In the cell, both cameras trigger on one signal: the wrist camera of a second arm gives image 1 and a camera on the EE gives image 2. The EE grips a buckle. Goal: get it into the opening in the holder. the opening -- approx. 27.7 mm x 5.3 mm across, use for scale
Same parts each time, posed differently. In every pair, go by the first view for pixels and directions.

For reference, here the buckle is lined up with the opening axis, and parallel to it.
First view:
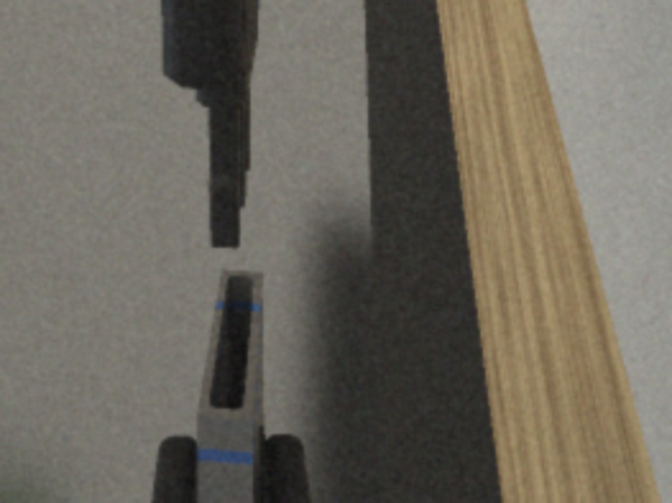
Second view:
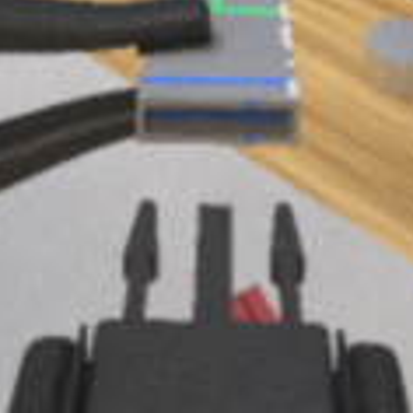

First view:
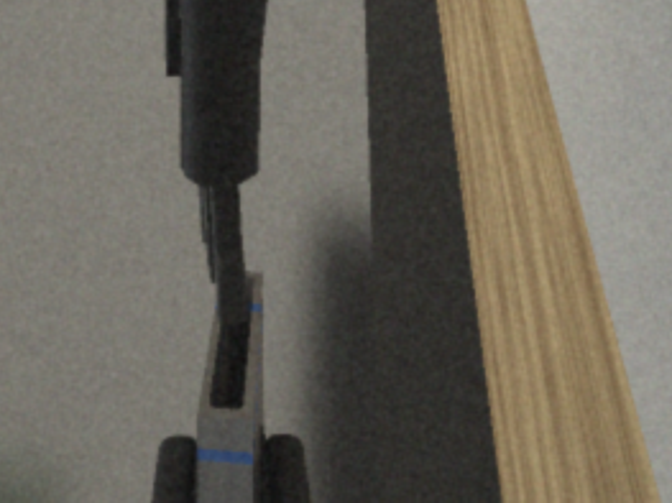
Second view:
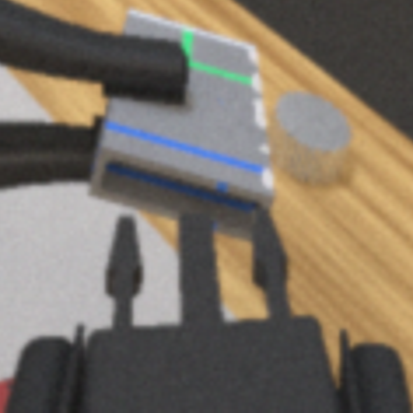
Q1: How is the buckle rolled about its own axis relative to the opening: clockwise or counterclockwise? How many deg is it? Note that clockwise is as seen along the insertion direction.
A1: 16 degrees counterclockwise
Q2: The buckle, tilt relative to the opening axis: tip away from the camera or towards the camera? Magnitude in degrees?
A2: 3 degrees towards
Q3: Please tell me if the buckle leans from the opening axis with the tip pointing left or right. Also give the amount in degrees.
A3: 3 degrees right
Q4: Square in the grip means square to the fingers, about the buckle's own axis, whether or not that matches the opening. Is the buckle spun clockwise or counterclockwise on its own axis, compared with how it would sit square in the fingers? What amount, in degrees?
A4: 0 degrees
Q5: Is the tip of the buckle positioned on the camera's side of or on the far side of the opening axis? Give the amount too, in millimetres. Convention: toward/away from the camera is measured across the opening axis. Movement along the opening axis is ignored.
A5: 2 mm to the far side
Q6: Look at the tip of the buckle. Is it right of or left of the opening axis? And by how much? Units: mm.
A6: 2 mm left
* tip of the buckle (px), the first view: (221, 273)
